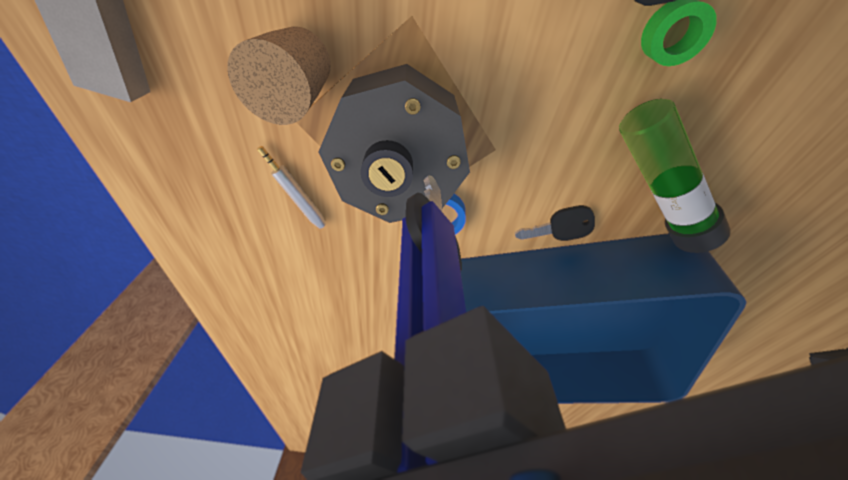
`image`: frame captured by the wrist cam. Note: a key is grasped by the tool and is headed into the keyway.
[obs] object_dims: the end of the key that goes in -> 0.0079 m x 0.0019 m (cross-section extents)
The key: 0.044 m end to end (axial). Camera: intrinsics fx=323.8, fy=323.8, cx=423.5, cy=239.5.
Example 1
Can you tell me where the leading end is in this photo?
(431, 179)
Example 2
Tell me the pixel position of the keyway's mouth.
(386, 174)
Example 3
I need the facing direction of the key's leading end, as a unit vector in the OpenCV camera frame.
[-0.01, -0.63, 0.78]
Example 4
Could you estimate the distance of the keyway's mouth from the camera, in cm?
12.9 cm
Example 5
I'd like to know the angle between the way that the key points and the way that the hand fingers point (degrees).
1 degree
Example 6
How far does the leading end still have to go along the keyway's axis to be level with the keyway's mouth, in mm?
9.4 mm
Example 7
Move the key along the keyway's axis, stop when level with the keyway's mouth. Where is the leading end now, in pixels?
(430, 167)
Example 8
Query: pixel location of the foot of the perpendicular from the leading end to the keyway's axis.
(384, 187)
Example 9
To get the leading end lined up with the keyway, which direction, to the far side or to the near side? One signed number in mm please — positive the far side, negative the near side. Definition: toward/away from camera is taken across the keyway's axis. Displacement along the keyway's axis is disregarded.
4.2
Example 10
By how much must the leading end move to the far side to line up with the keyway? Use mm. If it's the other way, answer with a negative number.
4.2
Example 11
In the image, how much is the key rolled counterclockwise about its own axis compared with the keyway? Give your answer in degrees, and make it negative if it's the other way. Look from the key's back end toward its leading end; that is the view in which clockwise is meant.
0
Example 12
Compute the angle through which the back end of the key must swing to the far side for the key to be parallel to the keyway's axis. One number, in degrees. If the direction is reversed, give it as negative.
0
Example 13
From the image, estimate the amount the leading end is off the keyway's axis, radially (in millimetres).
17.4 mm
